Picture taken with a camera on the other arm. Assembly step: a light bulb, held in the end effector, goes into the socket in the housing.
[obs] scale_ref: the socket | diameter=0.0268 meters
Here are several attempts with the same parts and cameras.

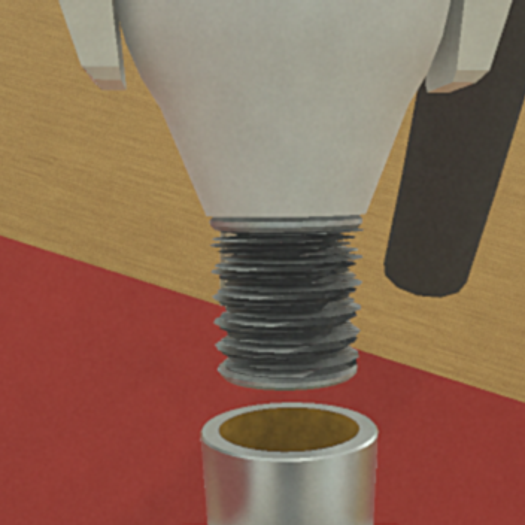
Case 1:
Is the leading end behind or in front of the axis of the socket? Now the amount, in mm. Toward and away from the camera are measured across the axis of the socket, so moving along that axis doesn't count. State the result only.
0.0 mm
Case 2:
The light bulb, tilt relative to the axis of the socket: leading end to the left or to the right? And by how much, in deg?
0°
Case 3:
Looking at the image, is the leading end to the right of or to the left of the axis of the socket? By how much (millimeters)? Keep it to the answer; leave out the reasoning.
0.0 mm
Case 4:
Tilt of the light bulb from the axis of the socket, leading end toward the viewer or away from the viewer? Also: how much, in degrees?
0°

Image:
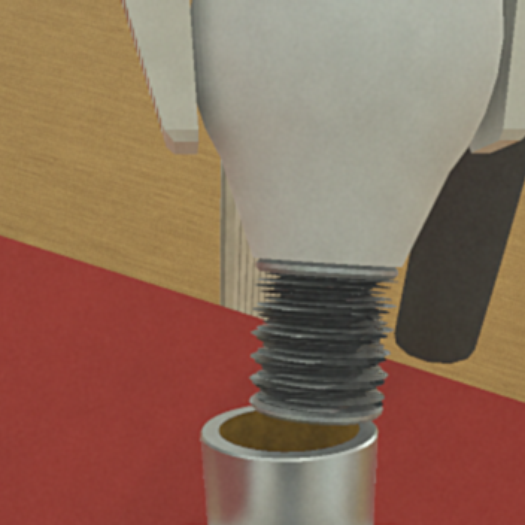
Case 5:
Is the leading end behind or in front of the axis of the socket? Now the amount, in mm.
2.3 mm behind
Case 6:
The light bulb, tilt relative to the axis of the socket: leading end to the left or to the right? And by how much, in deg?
4° left
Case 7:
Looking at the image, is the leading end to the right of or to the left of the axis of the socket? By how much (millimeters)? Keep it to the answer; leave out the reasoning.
5.2 mm right
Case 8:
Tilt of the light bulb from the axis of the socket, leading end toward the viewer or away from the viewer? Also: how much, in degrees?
4° toward

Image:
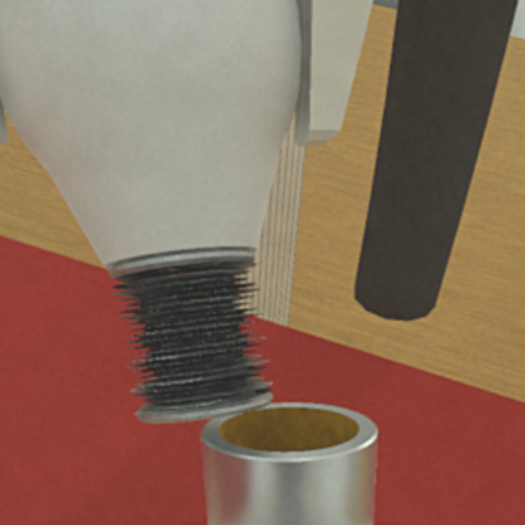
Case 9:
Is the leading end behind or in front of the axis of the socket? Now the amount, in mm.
1.5 mm in front
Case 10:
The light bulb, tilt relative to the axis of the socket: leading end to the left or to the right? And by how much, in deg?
5° right
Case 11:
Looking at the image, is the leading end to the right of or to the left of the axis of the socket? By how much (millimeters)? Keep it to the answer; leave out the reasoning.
15.3 mm left
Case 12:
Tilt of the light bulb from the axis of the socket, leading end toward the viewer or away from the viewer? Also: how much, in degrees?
10° toward

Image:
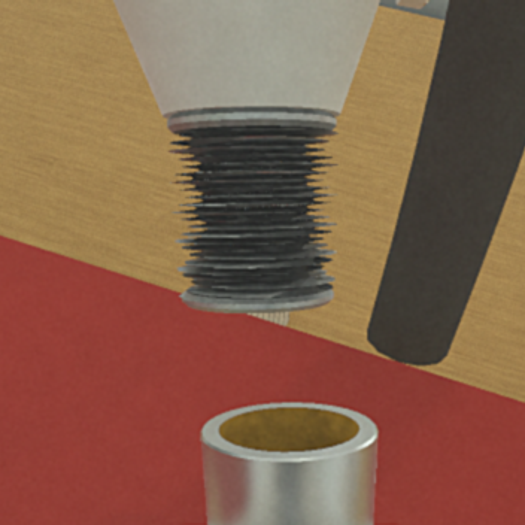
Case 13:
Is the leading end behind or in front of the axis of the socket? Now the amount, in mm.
5.2 mm in front
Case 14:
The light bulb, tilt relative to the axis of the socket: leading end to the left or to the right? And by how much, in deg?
0°
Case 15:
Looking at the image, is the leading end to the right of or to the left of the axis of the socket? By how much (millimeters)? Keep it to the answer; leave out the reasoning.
4.9 mm left
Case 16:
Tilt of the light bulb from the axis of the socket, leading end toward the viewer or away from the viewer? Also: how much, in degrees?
0°

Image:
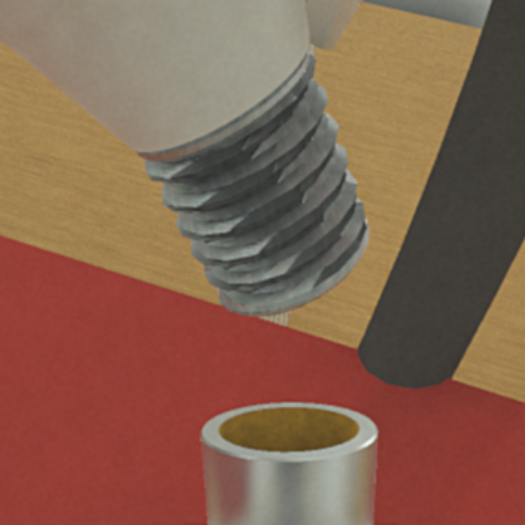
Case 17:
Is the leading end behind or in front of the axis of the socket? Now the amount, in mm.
9.6 mm in front
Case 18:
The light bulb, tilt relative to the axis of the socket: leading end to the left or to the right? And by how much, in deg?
22° right
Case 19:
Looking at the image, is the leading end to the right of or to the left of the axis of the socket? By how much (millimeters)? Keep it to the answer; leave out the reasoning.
1.2 mm right
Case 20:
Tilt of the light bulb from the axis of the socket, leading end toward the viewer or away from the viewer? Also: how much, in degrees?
26° away

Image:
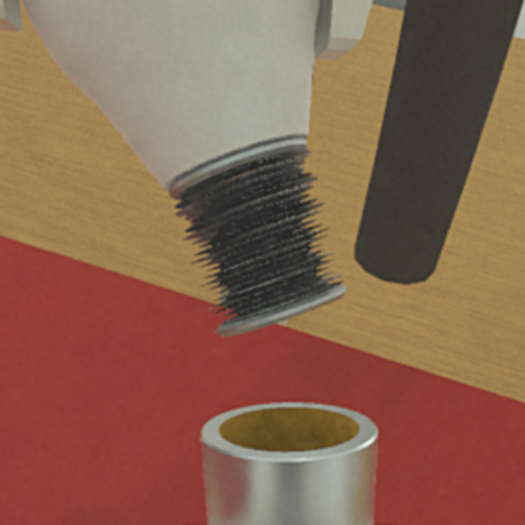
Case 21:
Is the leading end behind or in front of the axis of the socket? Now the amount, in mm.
7.0 mm behind
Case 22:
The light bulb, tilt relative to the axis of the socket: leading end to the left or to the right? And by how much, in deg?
17° right
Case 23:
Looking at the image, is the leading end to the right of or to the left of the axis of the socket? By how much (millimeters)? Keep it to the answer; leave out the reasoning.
0.8 mm left
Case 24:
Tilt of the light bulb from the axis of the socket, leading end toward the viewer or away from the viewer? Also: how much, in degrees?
5° toward

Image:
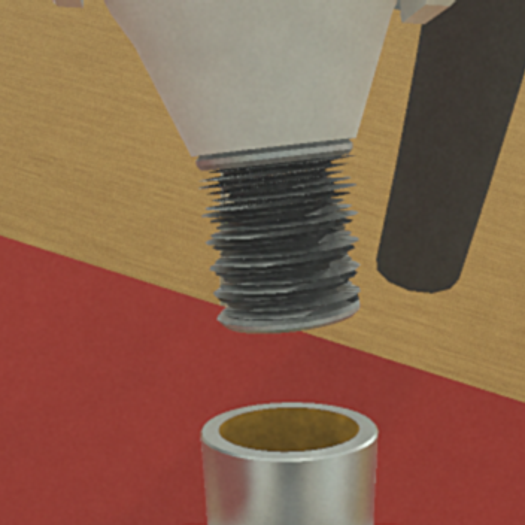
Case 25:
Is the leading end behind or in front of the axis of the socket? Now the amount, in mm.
1.9 mm behind
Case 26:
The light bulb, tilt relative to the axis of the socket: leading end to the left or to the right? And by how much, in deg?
5° right
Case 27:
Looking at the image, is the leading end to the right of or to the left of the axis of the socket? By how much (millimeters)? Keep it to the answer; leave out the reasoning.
0.4 mm right
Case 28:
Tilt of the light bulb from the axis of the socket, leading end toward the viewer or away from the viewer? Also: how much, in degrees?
3° away
